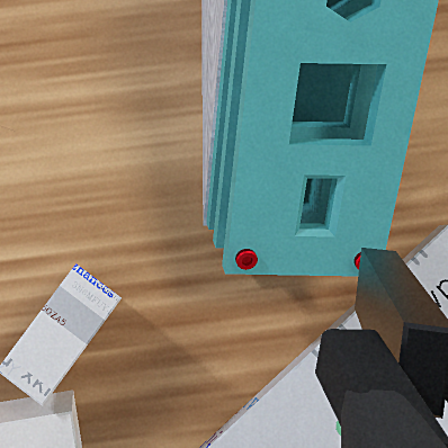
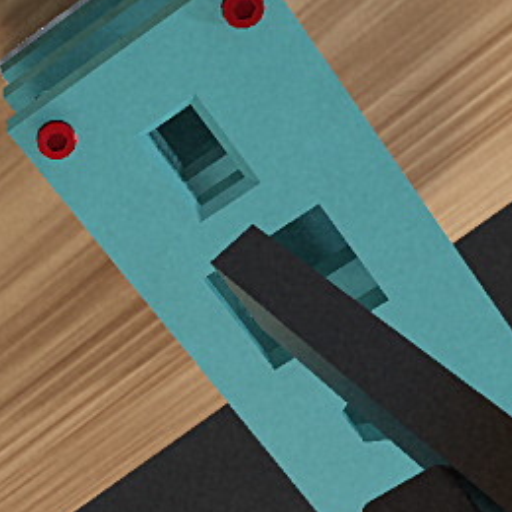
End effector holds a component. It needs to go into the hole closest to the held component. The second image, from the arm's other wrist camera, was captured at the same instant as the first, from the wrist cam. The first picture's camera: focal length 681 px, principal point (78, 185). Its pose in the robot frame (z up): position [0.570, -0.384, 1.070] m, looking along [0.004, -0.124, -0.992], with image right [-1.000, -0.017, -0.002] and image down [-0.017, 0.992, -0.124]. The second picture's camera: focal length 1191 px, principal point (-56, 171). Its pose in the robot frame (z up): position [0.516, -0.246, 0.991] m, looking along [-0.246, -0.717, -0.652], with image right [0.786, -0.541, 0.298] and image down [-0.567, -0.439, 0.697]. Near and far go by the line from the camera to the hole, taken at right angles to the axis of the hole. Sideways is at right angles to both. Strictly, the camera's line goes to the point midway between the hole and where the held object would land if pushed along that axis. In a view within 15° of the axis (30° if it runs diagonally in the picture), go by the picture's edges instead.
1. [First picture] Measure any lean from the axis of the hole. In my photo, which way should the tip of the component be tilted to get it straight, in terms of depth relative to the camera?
Toward the camera

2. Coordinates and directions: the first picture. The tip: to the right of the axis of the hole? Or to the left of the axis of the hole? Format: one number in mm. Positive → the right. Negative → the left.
-0.2

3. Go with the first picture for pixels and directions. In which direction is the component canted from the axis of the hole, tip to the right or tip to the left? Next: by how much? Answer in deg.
Right, 2.6°

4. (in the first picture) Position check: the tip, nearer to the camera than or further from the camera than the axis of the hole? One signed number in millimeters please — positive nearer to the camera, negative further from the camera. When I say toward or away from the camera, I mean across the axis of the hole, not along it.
-0.2

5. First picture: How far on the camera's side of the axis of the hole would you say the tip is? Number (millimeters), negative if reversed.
-0.2
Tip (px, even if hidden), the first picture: (374, 279)
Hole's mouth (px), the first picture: (319, 206)
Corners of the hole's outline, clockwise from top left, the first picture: (308, 180), (339, 180), (330, 231), (300, 231)
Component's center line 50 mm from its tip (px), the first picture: (419, 362)
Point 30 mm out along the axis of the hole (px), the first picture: (358, 257)
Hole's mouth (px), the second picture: (197, 159)
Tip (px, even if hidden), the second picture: (254, 275)
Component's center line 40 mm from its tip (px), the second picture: (482, 459)
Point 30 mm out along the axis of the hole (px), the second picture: (238, 242)
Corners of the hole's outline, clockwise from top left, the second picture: (147, 138), (192, 107), (247, 180), (203, 210)
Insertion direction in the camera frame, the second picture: [0.01, -0.39, 0.92]
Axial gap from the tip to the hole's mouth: 39.8 mm
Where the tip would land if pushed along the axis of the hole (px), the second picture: (196, 158)
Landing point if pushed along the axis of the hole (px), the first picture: (319, 207)
